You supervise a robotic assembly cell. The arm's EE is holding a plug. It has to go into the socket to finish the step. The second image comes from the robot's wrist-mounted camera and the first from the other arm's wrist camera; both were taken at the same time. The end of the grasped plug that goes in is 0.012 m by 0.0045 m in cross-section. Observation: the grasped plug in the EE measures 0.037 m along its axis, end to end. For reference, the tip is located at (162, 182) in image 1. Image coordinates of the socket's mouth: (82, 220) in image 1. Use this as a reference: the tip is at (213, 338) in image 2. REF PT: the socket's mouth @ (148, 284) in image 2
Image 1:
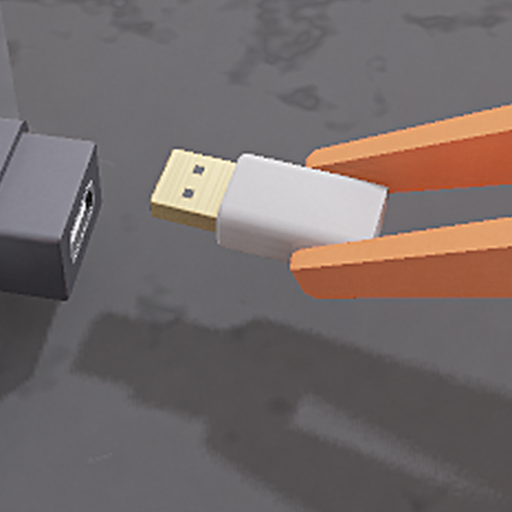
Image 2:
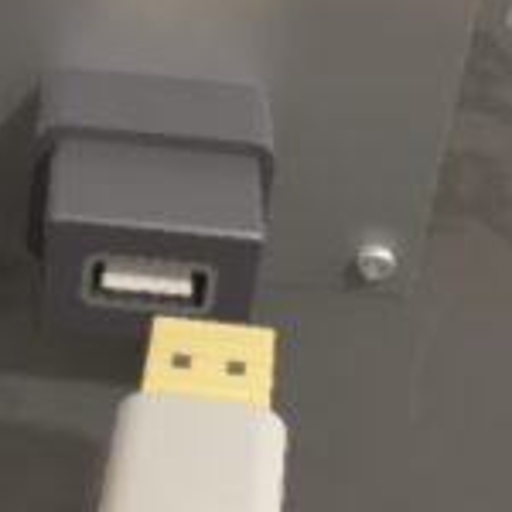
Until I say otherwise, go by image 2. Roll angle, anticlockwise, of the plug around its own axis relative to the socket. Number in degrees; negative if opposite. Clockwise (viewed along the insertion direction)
+6

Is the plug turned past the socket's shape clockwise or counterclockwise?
counterclockwise

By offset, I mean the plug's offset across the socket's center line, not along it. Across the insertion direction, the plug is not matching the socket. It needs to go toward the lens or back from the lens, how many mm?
Back from the lens, 5.0 mm.

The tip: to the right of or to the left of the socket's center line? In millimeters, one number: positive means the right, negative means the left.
+6.7

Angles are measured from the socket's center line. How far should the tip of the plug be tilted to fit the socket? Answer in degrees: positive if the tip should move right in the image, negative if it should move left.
-8°

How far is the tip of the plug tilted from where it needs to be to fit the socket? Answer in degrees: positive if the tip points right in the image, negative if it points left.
+8°

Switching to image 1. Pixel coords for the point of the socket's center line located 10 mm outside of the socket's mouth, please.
(139, 228)

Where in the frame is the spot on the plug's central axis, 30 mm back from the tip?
(334, 223)

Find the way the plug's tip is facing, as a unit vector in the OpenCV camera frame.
[-0.95, -0.23, 0.22]

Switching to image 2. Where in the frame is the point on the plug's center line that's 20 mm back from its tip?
(191, 507)

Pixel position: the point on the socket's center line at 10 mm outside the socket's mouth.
(148, 355)

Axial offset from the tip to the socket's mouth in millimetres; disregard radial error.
12.9 mm

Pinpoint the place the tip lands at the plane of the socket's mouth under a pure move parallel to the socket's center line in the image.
(209, 247)

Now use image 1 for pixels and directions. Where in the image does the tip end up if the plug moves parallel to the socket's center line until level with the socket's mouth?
(88, 172)

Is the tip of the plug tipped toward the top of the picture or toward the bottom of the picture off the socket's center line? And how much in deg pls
up, 6°

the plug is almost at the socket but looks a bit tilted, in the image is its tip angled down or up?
its tip is angled up.
